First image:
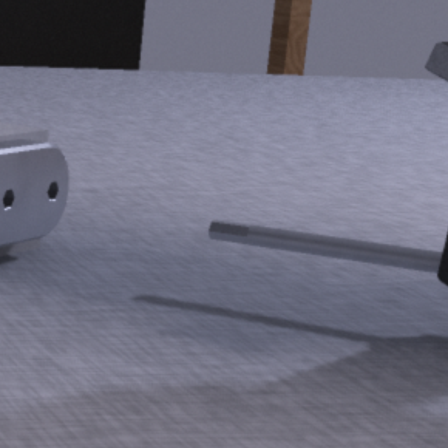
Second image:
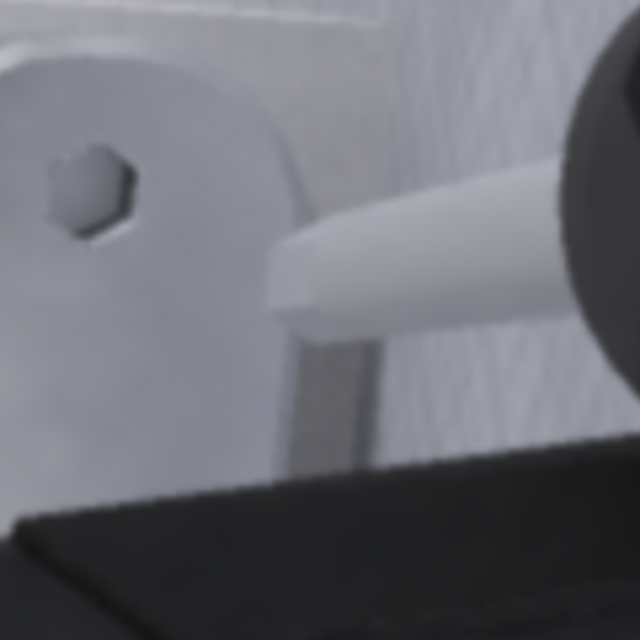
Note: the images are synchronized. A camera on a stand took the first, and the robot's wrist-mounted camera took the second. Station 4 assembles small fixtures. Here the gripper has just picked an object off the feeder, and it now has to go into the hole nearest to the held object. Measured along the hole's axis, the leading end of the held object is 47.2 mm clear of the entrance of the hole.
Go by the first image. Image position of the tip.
[211, 229]
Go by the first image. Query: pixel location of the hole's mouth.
[53, 191]
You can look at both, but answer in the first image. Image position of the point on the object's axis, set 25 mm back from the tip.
[310, 243]
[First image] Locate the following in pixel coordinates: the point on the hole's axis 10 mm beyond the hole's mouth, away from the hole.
[85, 196]
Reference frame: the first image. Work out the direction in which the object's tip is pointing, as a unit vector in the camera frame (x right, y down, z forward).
[-0.84, -0.17, 0.52]
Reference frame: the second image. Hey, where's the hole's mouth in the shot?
[94, 193]
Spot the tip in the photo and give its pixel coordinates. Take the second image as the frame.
[316, 281]
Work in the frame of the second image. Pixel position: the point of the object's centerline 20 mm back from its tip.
[432, 260]
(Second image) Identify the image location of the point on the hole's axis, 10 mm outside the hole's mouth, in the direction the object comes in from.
[121, 207]
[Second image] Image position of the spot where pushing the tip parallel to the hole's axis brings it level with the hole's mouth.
[140, 195]
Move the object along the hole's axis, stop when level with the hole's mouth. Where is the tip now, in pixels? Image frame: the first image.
[52, 200]
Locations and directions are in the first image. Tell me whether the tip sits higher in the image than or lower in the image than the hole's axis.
lower
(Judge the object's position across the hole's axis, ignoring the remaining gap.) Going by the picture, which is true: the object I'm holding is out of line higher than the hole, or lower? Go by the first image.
lower
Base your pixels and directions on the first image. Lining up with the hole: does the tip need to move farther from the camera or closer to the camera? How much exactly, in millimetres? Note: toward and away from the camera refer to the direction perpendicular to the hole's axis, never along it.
0.5 mm closer
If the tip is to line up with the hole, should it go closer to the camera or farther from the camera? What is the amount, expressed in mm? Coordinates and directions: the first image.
0.5 mm closer
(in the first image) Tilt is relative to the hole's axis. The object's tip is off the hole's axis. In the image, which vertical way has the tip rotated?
Down
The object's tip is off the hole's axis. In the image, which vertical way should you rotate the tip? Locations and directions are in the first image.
Up
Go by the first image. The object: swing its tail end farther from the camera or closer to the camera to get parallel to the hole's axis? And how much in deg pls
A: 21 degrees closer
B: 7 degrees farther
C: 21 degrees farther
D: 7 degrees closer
D
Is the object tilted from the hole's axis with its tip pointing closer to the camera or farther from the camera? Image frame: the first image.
closer
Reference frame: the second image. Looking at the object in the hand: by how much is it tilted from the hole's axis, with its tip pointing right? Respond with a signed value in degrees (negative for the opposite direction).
0
